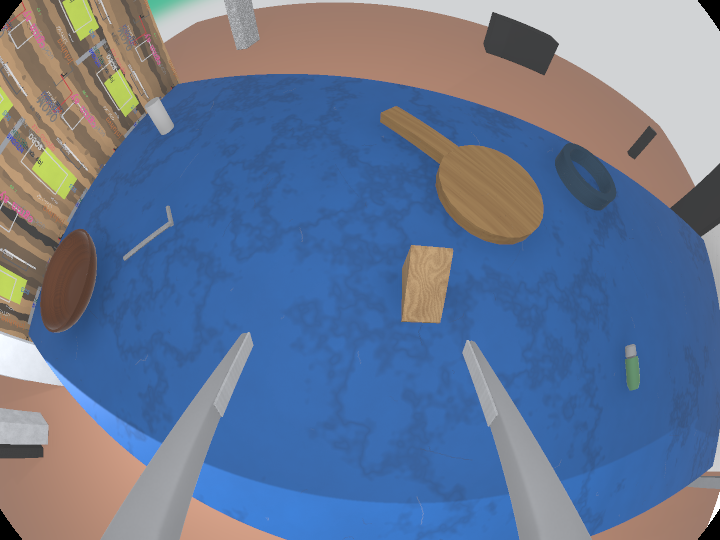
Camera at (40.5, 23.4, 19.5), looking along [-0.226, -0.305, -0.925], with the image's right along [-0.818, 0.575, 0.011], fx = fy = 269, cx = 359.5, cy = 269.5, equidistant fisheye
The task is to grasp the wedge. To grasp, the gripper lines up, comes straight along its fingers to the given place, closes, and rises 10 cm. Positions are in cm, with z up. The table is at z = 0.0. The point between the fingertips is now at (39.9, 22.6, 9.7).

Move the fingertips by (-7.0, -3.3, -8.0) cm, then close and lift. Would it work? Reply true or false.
true

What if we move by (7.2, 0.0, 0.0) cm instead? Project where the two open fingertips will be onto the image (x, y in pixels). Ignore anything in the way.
(136, 413) and (305, 458)

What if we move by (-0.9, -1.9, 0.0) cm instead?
(248, 288) and (450, 295)

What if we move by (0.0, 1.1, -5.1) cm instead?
(295, 367) and (441, 371)
